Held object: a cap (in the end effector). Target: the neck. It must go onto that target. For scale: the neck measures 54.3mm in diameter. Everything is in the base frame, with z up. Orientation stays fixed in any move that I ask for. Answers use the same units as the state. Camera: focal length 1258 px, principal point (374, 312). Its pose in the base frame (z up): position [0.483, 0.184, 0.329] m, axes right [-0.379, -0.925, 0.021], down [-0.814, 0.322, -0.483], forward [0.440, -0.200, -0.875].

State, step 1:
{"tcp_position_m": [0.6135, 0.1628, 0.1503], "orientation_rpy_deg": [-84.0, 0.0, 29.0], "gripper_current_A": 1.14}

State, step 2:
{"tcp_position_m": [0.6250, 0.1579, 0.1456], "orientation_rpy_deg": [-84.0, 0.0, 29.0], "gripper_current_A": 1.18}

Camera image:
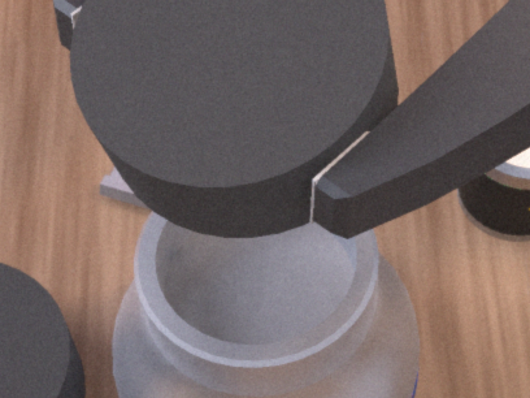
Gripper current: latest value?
1.18 A
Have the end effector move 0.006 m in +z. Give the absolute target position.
[0.6250, 0.1579, 0.1516]
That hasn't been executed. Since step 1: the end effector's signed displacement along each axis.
[0.0115, -0.0049, -0.0047]
